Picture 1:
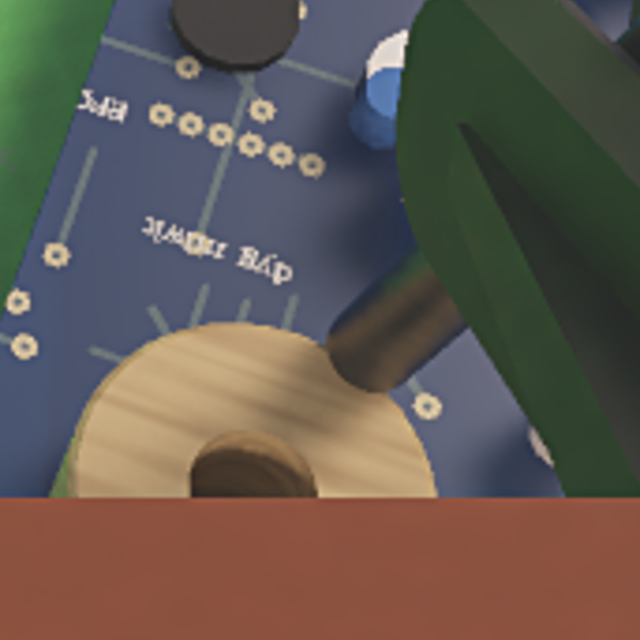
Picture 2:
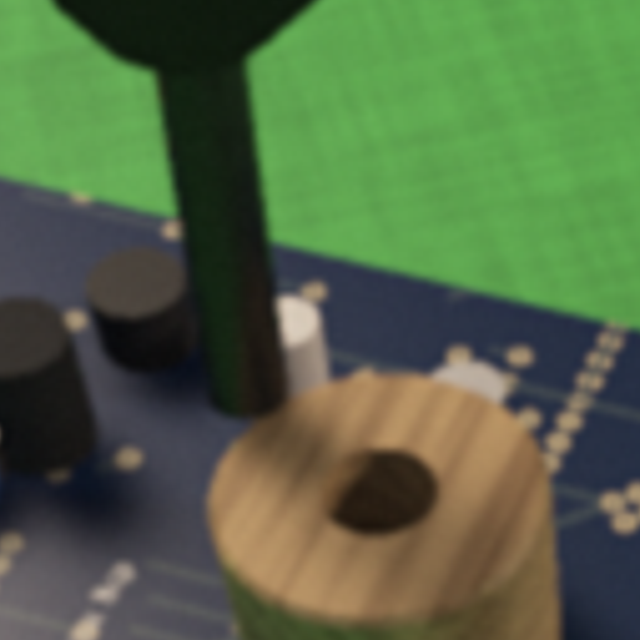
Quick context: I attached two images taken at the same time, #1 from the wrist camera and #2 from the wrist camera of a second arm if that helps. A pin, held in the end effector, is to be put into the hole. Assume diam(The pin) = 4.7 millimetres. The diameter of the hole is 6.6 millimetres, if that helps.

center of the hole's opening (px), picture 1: (253, 491)
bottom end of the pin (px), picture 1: (370, 350)
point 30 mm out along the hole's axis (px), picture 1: (396, 268)
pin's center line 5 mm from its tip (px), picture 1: (404, 318)
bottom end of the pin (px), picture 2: (248, 393)
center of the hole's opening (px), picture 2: (379, 491)
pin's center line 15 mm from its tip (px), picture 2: (212, 146)
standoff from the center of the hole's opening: 1.1 mm
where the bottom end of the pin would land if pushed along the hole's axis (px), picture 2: (251, 408)
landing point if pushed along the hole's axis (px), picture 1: (365, 357)
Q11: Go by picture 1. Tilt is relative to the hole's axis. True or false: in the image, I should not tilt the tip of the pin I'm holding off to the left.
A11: True
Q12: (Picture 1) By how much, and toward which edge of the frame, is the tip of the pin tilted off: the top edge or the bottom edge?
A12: 2° toward the top edge
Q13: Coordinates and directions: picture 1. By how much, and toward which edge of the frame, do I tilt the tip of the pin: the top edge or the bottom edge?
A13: 2° toward the bottom edge
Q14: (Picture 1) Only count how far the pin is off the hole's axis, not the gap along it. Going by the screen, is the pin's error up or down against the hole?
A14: The error is up on the screen.
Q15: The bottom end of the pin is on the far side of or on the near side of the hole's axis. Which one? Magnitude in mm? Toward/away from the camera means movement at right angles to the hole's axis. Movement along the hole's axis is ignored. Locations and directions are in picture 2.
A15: far side, 7.8 mm
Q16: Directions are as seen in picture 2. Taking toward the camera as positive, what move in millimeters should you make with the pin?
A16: 7.8 mm
